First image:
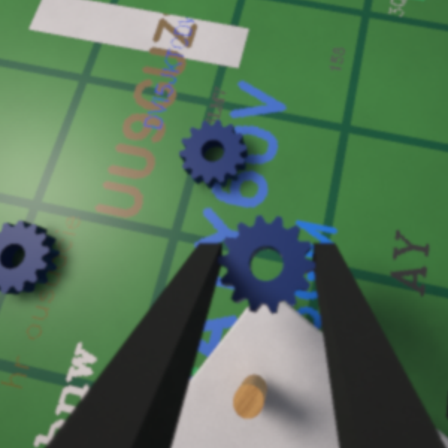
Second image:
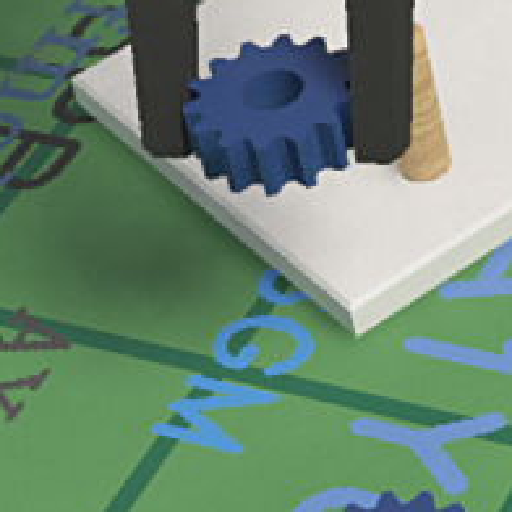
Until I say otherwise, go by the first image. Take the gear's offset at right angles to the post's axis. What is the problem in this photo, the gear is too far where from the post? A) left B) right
B

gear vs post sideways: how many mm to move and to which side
5.6 mm, left

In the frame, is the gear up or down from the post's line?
It's up from the line in the frame.

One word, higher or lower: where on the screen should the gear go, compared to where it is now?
lower

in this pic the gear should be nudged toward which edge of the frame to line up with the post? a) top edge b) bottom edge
b
